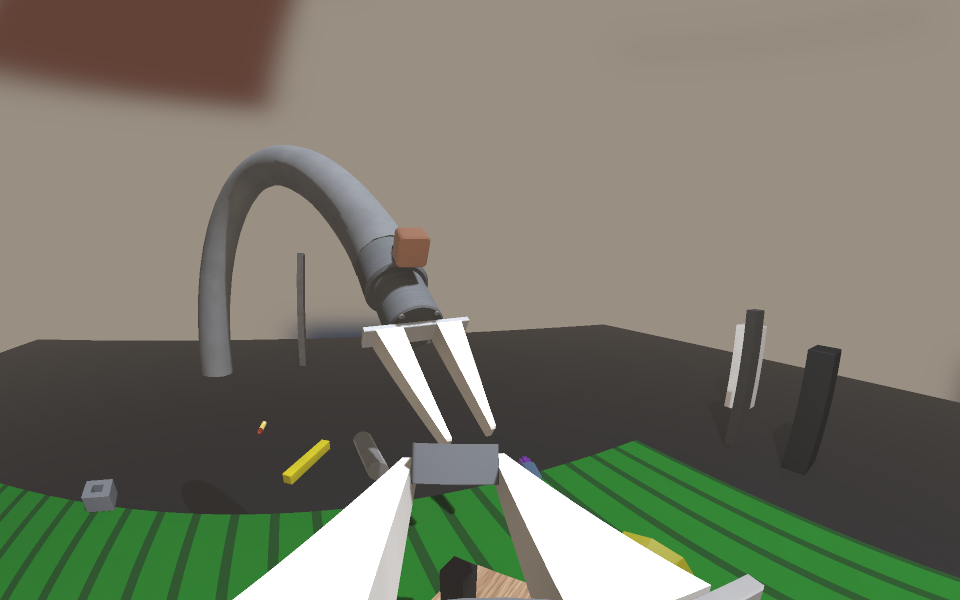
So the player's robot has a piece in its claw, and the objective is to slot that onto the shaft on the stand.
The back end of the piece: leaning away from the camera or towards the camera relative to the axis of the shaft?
away
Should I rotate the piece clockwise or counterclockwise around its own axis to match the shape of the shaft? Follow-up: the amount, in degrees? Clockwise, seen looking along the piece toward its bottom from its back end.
clockwise, 35°
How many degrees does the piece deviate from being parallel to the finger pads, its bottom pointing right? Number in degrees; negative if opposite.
-3
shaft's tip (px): (458, 568)
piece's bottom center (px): (454, 484)
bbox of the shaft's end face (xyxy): [439, 555, 477, 581]
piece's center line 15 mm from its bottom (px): (454, 449)
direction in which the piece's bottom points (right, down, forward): [0.01, 0.89, -0.45]
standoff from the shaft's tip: 51.8 mm
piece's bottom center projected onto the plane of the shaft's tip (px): (454, 567)
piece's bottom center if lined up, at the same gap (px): (459, 484)
